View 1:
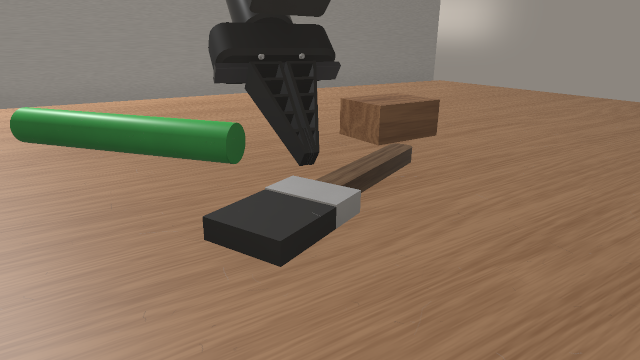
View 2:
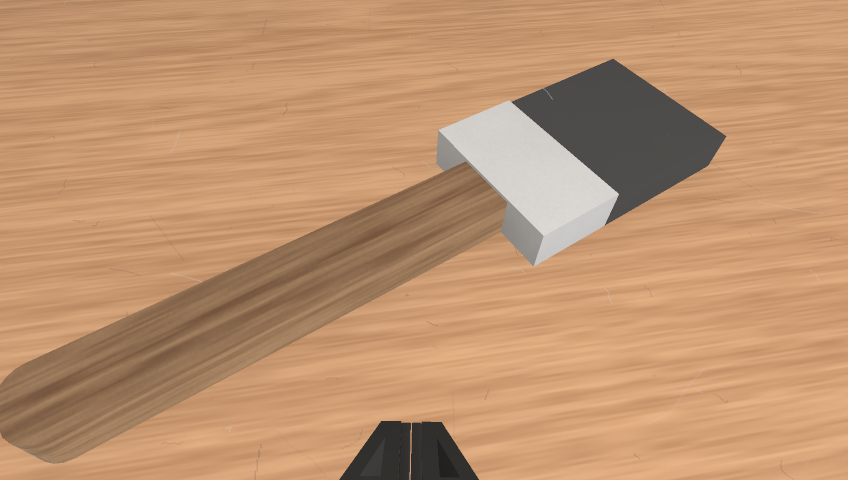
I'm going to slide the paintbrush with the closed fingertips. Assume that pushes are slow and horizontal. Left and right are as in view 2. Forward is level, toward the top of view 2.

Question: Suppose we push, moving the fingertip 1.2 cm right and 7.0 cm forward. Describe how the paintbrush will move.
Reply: It slides, and turns clockwise by about 15° (seen from above).
